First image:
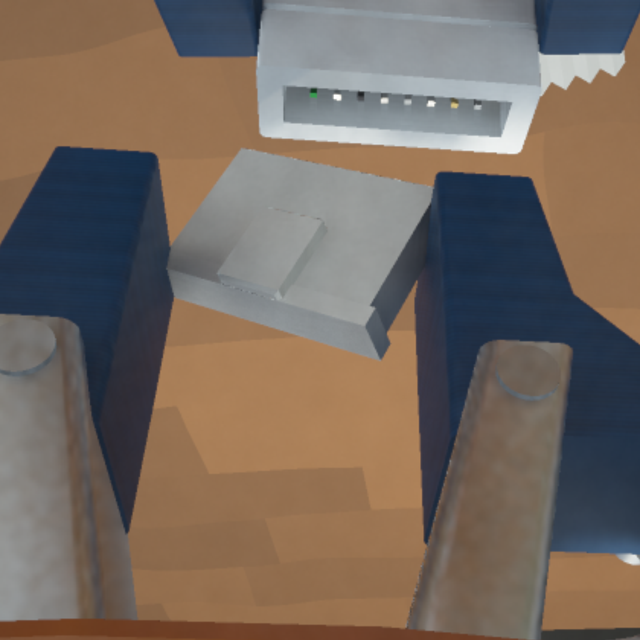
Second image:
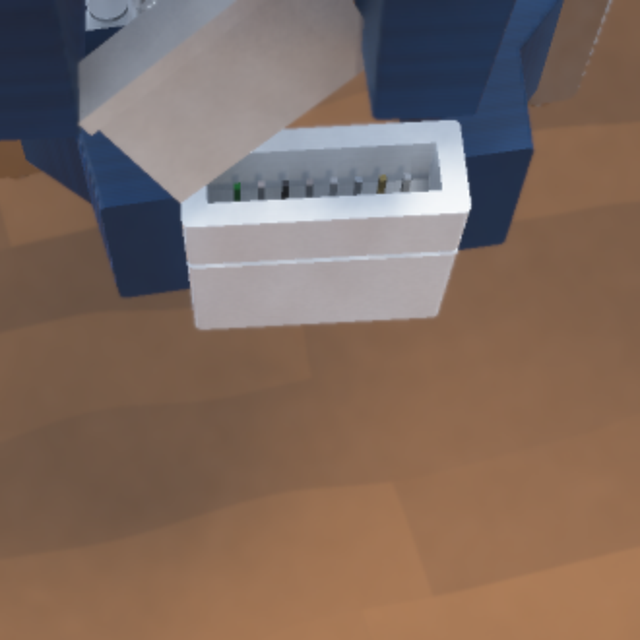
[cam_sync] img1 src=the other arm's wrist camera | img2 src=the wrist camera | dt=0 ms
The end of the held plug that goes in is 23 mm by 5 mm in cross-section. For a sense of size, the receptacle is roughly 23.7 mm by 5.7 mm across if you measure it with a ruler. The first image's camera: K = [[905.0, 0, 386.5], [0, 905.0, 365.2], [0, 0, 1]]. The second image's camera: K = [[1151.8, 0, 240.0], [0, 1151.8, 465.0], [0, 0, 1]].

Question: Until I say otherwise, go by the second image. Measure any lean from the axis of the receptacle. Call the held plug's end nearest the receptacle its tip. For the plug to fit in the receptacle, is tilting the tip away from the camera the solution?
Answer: No
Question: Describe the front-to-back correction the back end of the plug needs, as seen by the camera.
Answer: Leaning away from the camera
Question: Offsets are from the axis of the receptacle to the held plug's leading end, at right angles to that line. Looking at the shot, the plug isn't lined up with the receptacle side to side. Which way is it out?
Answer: Left
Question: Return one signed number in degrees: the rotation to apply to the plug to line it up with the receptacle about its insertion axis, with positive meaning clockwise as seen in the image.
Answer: 21
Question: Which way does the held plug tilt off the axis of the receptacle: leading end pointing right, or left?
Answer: right
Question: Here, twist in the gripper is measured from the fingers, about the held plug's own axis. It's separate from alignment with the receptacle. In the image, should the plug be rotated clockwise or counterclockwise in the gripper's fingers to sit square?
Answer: clockwise
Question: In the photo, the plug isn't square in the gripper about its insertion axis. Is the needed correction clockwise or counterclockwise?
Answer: Clockwise
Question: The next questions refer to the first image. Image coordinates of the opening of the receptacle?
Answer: x=396, y=112
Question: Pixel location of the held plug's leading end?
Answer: x=343, y=182
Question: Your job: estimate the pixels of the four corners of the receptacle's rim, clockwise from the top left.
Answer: x=282, y=85, x=512, y=102, x=501, y=137, x=283, y=122
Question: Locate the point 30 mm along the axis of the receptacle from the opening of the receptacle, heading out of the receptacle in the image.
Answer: x=393, y=371
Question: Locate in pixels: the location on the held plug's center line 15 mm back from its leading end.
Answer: x=268, y=298
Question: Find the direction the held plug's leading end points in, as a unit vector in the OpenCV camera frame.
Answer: [0.45, -0.80, 0.40]
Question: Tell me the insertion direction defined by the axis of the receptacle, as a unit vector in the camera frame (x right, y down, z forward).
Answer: [0.01, -0.91, 0.42]
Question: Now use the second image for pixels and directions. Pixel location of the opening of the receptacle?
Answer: x=322, y=172
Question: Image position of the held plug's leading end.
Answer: x=271, y=114
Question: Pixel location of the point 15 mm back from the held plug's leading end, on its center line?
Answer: x=192, y=20
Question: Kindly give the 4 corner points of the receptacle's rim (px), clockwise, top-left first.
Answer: x=204, y=155, x=436, y=142, x=442, y=190, x=207, y=203
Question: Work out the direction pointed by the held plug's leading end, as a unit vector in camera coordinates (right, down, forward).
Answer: [0.45, 0.25, 0.85]
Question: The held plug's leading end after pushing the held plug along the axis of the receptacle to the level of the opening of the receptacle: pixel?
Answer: x=270, y=173
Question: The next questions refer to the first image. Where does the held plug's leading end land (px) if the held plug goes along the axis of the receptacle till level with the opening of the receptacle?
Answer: x=346, y=107
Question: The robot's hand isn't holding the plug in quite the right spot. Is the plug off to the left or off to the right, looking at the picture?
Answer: It's off to the left.
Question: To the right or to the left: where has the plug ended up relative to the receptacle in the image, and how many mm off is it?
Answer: To the left, 5 mm
